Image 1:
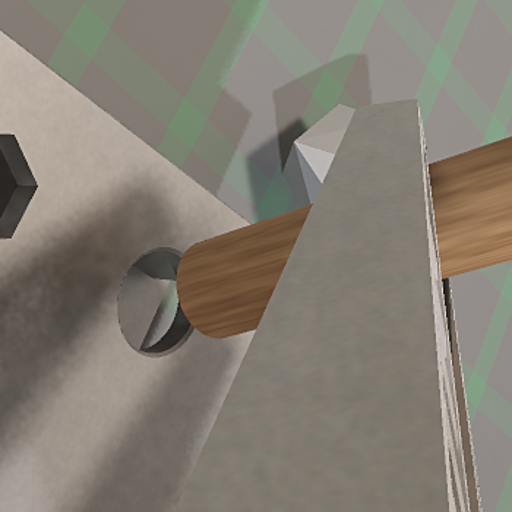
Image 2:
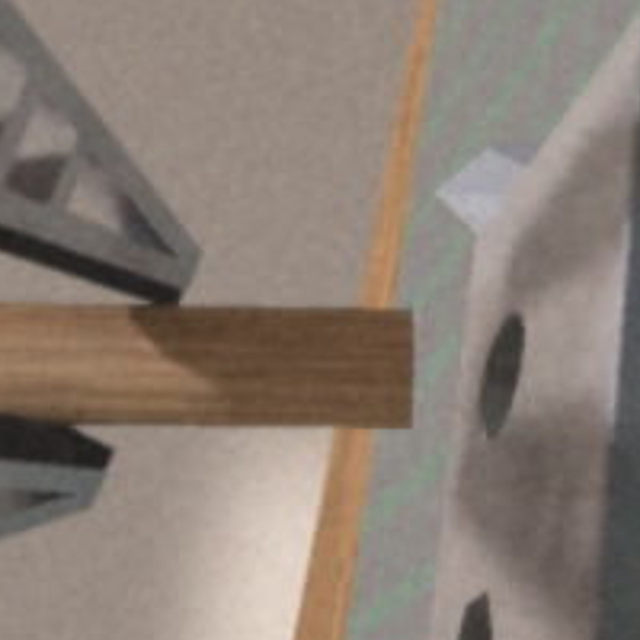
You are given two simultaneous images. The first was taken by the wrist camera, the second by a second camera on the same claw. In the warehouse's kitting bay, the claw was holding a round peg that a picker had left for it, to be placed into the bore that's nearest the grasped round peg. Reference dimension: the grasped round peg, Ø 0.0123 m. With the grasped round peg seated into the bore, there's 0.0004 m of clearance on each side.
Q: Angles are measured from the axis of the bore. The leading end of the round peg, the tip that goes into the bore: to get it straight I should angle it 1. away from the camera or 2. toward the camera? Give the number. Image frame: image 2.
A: 1
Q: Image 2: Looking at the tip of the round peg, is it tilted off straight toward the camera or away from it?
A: Toward
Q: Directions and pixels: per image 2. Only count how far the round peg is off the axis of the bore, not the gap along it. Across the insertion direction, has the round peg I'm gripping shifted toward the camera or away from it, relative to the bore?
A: It has shifted away from the camera.
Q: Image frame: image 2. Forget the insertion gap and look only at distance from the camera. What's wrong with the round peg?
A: Too far from the camera.
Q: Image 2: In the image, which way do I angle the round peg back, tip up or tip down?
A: Tip down
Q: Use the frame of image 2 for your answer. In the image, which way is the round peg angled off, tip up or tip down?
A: Tip up
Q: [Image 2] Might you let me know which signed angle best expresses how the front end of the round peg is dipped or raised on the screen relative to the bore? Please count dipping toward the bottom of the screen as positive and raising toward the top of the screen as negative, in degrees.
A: -12°
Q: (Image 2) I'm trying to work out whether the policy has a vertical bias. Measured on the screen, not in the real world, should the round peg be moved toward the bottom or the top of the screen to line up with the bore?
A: Top
